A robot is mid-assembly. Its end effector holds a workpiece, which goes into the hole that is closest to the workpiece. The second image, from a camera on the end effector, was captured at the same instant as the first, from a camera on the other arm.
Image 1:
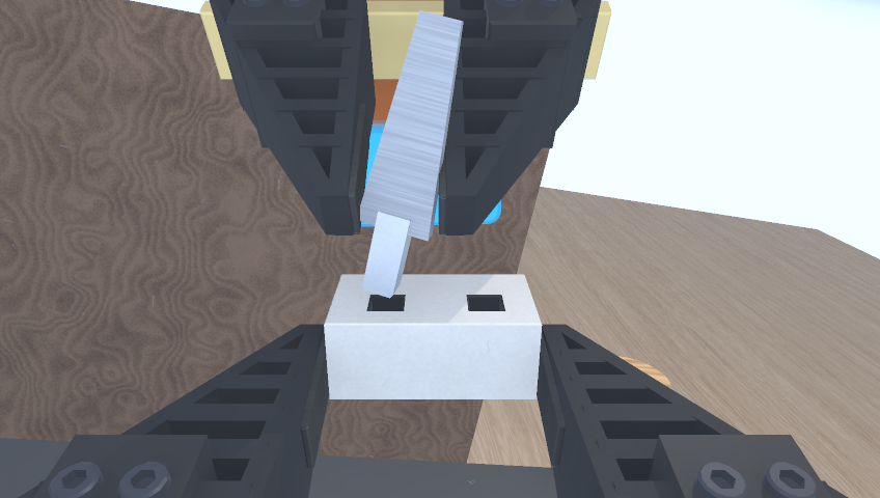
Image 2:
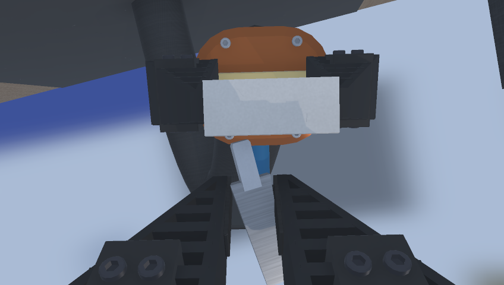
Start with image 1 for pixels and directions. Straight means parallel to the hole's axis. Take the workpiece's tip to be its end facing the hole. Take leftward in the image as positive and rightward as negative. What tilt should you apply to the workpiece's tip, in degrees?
-13°
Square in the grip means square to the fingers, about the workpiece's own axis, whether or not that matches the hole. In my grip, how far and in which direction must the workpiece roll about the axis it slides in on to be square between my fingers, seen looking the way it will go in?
11° counterclockwise
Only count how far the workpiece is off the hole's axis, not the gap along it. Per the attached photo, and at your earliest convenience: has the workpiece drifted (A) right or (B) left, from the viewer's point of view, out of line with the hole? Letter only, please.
B
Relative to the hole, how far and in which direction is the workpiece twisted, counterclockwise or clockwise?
It's twisted 11° clockwise.
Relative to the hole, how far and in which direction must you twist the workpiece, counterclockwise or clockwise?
Twist it 11° counterclockwise.
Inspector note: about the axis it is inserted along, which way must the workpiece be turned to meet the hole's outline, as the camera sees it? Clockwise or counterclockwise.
counterclockwise
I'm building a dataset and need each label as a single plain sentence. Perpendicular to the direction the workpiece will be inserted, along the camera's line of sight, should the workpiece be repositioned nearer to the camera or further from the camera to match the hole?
It should be repositioned nearer to the camera.
